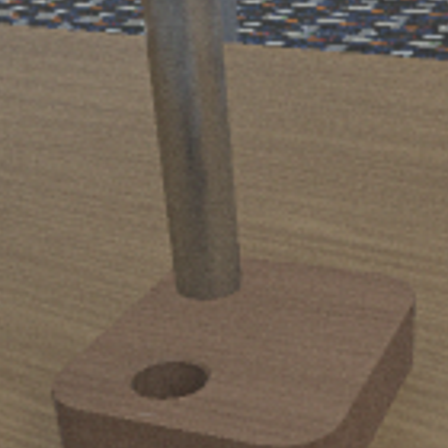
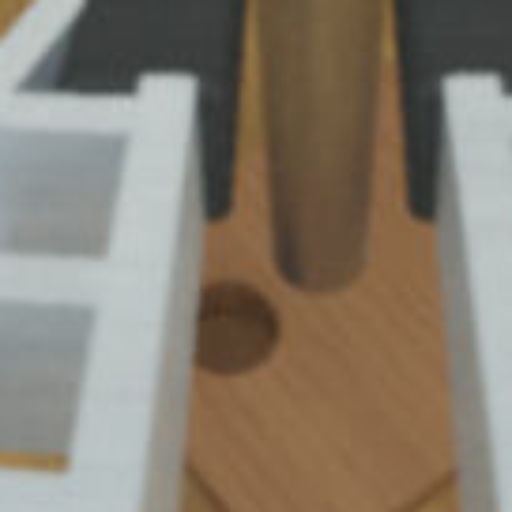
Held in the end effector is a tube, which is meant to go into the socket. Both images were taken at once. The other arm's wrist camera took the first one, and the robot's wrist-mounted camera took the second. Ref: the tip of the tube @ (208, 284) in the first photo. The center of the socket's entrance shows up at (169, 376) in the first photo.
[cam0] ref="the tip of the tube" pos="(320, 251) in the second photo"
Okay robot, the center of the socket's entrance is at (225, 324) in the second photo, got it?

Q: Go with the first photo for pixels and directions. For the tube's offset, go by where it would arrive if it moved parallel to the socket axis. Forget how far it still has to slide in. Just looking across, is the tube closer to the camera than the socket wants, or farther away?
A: farther away

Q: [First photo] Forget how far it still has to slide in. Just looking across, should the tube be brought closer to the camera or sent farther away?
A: closer
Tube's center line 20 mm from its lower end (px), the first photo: (197, 171)
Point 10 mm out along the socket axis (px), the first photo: (163, 324)
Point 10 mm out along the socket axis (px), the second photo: (222, 295)
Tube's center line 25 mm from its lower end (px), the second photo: (320, 154)
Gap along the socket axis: 11.8 mm
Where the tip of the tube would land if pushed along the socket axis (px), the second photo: (317, 288)
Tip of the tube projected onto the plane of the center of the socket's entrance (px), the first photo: (213, 345)

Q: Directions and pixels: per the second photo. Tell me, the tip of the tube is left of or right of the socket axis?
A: Right
